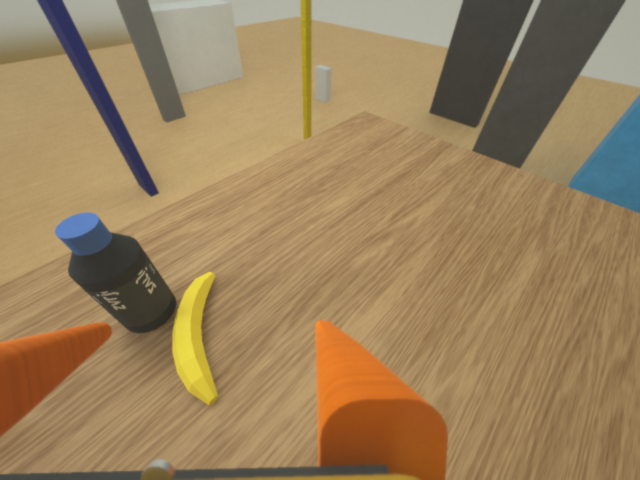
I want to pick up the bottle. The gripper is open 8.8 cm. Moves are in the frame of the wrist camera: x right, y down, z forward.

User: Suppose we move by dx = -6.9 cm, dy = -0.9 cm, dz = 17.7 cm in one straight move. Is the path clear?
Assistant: No

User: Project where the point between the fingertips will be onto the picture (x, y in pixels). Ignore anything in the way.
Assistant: (213, 268)

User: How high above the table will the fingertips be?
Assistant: 3.4 cm

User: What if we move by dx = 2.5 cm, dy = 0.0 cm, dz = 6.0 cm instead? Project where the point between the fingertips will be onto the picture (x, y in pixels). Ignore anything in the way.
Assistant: (287, 299)
